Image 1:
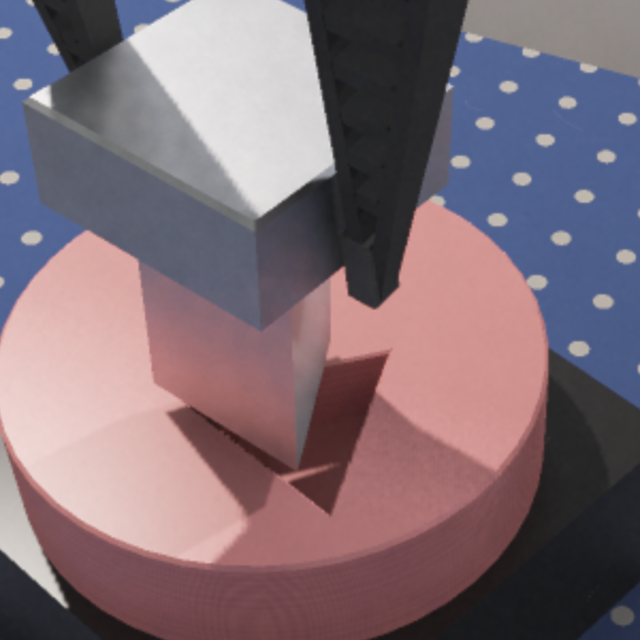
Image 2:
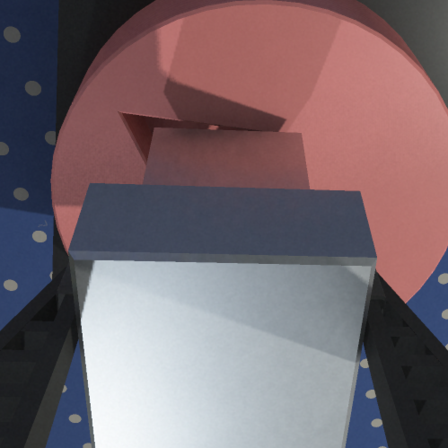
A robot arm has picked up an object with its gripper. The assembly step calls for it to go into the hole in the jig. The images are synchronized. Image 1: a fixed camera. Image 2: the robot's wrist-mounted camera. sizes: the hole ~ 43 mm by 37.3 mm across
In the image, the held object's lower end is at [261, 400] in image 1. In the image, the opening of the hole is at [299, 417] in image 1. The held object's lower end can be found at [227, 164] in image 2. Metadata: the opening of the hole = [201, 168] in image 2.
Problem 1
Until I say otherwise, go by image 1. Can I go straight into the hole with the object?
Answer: Not yet. Swing the object's rear end 3° left, pivoting on its tip. Roll it 7° clockwise, as seen from its rear end. Move the object 6.8 mm right and 2.8 mm toward the camera. Then guide it straight in.
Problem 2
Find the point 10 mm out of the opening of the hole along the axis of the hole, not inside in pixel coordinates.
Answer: [295, 383]
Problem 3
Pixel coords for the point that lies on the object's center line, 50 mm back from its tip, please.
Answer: [248, 198]
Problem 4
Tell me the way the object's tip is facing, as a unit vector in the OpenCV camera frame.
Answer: [-0.08, 0.67, 0.74]
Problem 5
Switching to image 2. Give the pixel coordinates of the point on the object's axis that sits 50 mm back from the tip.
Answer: [224, 287]
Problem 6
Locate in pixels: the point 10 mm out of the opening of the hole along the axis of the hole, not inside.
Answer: [200, 186]
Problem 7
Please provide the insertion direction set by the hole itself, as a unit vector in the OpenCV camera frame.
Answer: [-0.07, -0.52, 0.85]
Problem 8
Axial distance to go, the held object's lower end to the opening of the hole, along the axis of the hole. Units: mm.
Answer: 3.1 mm
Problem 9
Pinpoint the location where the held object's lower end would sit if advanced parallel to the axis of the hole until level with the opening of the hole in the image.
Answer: [227, 159]
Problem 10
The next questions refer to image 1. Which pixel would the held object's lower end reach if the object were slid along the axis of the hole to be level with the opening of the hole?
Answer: [262, 410]
